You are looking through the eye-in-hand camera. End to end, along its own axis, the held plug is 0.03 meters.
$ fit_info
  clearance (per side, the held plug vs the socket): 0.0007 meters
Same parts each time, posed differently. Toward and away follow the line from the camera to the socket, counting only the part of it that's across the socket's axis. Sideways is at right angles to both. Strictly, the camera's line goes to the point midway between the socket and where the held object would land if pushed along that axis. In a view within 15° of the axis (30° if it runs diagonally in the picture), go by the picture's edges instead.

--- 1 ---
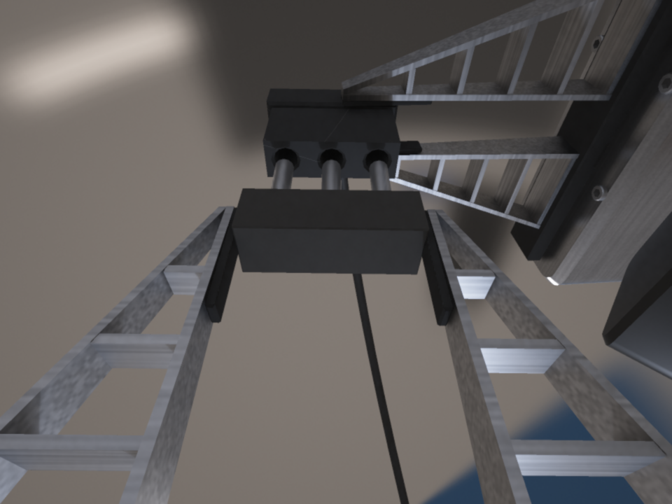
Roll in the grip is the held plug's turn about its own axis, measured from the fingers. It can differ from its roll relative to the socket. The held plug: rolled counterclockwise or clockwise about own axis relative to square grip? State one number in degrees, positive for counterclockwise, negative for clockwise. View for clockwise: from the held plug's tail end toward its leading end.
0

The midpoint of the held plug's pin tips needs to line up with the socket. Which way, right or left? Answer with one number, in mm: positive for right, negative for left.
0

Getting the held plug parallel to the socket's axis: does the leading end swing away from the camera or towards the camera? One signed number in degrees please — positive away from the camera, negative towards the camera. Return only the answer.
0

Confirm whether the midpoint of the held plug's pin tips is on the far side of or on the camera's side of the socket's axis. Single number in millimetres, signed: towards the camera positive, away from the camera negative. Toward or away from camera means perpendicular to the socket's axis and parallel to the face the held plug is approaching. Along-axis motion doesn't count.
0
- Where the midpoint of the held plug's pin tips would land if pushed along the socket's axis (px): (331, 160)

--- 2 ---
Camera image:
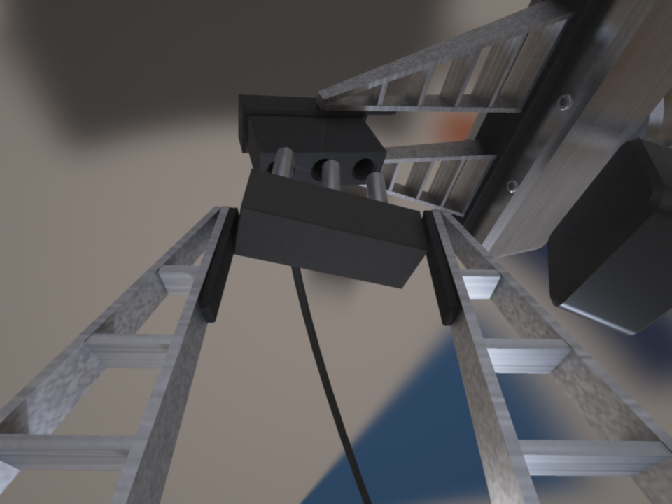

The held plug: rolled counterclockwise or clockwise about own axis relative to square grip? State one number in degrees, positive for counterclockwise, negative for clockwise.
-16

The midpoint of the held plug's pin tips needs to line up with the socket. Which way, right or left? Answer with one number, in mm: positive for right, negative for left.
-2

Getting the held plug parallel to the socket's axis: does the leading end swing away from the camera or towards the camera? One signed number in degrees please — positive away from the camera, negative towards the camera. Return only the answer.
-9

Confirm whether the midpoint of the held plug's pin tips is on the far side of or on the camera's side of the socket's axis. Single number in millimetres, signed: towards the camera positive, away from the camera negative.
3
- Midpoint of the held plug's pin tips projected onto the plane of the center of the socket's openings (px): (326, 158)

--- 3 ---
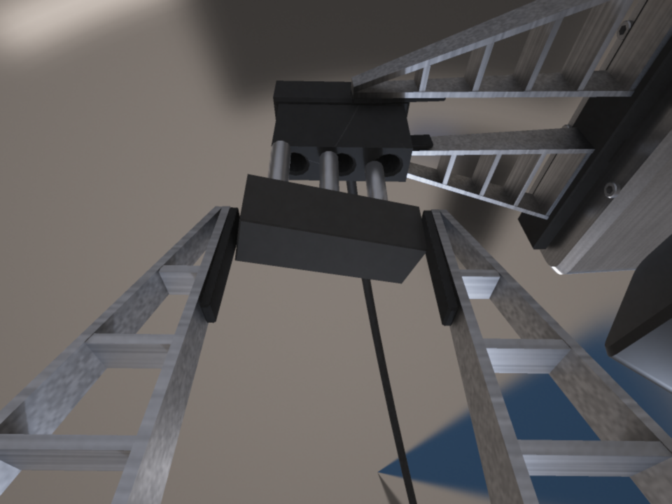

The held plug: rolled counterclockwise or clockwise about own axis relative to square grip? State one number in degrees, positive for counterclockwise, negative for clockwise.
-15

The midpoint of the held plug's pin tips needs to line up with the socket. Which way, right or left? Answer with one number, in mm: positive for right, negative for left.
3

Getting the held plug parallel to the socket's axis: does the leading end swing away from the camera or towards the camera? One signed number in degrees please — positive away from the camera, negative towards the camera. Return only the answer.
1

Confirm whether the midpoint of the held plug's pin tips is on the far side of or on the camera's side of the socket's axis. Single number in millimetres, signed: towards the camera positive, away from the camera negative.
2
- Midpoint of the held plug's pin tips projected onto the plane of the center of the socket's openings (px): (328, 157)

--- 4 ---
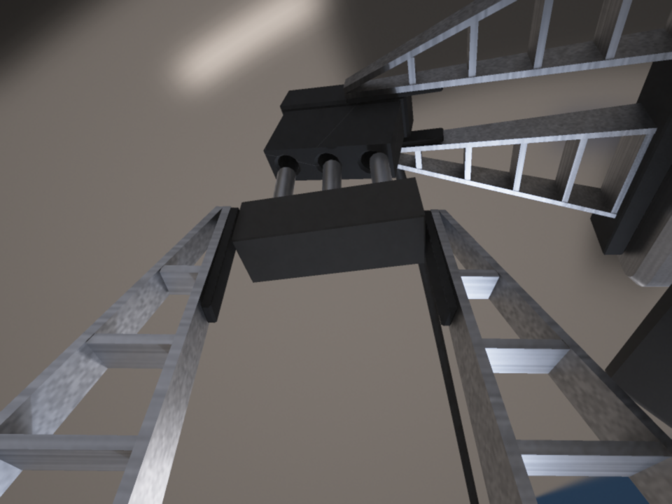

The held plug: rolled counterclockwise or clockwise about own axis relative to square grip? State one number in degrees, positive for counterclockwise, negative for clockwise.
11

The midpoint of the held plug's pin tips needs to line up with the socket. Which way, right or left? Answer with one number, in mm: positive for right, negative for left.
-1

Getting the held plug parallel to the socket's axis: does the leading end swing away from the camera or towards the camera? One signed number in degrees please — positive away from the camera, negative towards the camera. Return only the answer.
-11

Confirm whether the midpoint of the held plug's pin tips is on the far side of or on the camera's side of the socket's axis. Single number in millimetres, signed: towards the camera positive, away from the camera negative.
3
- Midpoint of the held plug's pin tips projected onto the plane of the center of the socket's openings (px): (335, 158)

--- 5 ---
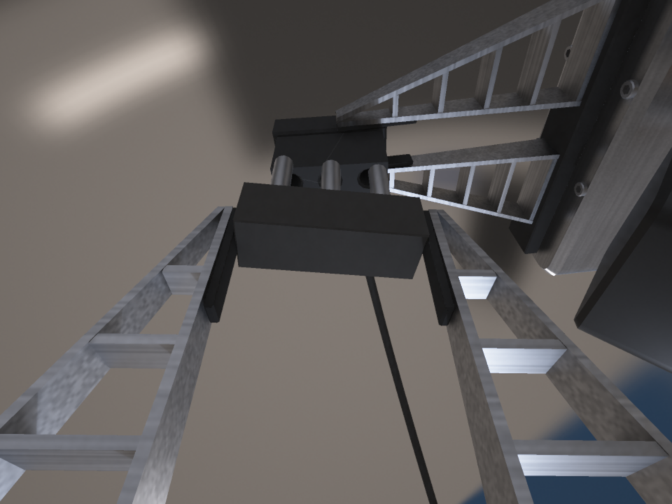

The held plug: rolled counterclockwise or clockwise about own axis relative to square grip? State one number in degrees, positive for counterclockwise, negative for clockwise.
-5

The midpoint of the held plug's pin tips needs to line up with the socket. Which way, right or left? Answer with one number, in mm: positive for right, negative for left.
0

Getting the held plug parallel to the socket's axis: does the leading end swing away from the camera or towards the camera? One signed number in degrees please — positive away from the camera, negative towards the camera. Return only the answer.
0

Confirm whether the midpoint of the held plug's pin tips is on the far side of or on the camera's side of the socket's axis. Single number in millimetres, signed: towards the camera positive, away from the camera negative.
13
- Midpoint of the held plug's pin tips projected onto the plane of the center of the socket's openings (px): (331, 143)

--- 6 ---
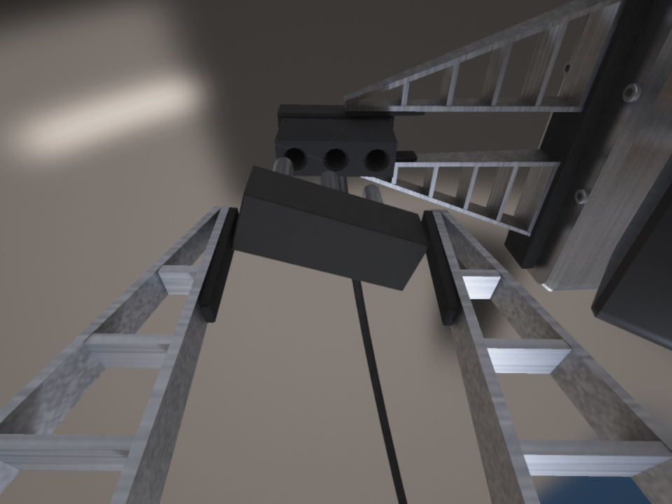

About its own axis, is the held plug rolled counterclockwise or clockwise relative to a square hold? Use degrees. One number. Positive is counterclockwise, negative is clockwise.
-18

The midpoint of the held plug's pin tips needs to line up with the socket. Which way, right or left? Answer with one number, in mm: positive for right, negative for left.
2

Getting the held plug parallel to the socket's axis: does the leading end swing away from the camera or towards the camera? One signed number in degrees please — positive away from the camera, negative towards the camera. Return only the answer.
-1

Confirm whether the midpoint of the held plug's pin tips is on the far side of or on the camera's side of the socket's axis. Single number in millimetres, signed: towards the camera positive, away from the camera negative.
1
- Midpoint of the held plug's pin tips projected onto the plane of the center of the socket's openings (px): (329, 157)

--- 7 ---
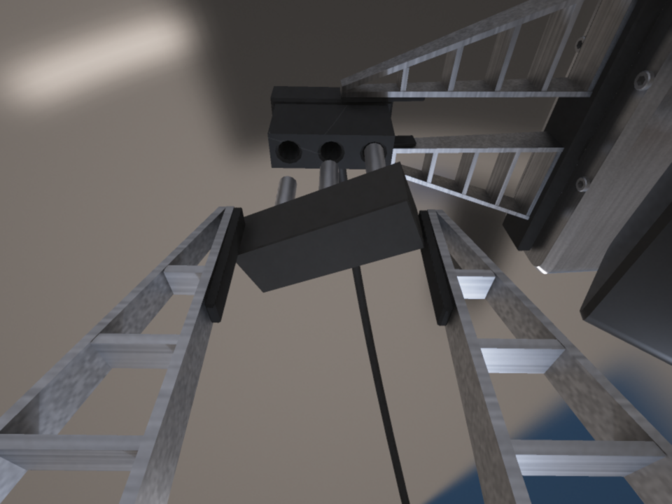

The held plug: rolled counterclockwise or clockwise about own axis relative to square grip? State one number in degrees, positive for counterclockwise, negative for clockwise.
25

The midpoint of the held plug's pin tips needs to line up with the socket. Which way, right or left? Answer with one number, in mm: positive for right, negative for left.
0

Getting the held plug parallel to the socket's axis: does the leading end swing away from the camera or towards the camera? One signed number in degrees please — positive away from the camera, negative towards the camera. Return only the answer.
0

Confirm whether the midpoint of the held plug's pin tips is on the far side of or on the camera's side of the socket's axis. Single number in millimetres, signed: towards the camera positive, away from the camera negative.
2
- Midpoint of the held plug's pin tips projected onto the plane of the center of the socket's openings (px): (329, 144)

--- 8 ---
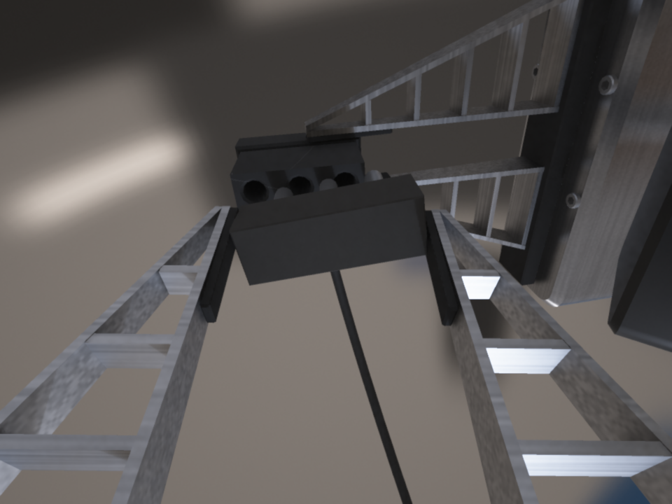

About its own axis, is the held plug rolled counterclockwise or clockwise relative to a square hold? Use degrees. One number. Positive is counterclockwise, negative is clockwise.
12

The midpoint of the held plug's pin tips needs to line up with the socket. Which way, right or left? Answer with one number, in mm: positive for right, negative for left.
-8

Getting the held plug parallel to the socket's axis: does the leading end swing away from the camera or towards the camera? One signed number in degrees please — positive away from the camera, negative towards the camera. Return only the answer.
-2

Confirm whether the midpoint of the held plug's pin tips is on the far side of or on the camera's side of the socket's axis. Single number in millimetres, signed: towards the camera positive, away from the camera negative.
0
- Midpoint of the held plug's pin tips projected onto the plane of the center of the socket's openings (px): (328, 186)
